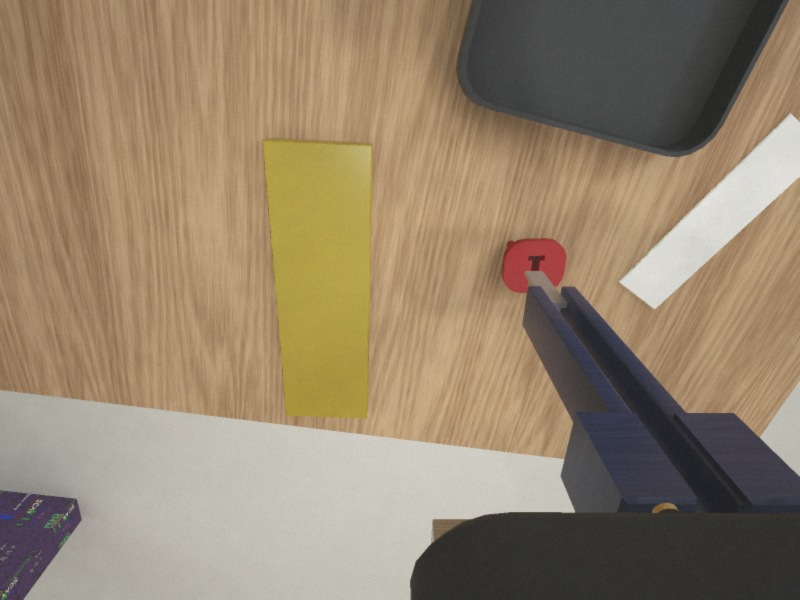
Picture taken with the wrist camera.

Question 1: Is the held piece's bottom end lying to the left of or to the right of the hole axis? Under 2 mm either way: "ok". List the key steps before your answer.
Tip at (532, 278), hole at (535, 263)
Gap along the axis ≈ 26.3 mm
Pushed straight in, it lands at (520, 260)
Its miss has a component of 16.1 px to the left
Scale that way ≈ 1.69 px/mm
Offset = 16.1 / 1.69 = 9.5 mm
So: Left

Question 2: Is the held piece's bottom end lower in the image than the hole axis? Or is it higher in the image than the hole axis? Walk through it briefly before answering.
Tip at (532, 278), hole at (535, 263)
Gap along the axis ≈ 26.3 mm
Pushed straight in, it lands at (520, 260)
Its miss has a component of 2.5 px toward the top of the picture
Scale that way ≈ 1.6 px/mm
Offset = 2.5 / 1.6 = 1.6 mm
So: Higher

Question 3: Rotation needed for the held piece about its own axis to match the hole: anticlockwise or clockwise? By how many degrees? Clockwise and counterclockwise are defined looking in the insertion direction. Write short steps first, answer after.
Across its tip, its midline runs from (524, 278) to (540, 278)
Matched to the hole, that would run from (523, 278) to (540, 278)
So it's rolled about 2° clockwise
So: Anticlockwise, 2°

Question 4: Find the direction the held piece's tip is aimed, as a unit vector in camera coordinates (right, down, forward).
[-0.01, -0.45, 0.89]

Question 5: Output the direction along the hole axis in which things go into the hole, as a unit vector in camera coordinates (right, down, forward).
[0.00, -0.44, 0.90]

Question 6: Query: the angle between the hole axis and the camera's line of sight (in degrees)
27°

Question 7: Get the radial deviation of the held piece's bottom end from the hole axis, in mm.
9.6 mm
